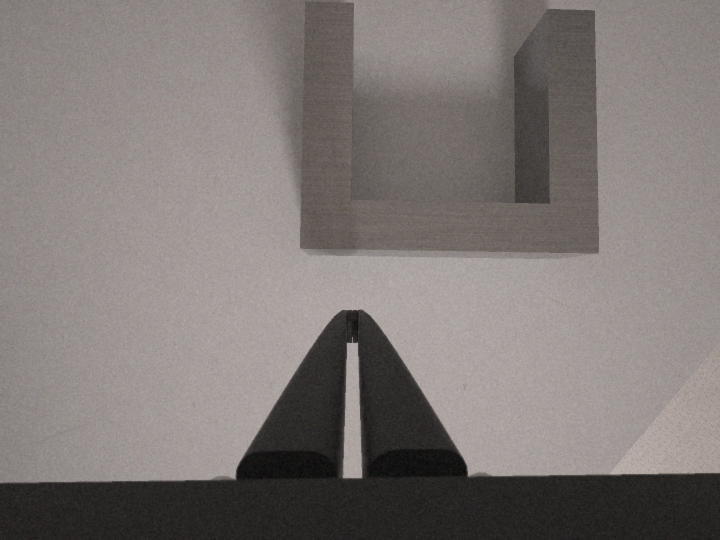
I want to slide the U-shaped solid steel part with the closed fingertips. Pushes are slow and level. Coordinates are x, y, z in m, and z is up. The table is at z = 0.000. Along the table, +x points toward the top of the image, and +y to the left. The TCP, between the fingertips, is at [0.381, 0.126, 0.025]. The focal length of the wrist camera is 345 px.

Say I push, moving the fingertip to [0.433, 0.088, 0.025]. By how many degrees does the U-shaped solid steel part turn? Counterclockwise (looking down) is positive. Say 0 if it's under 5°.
0
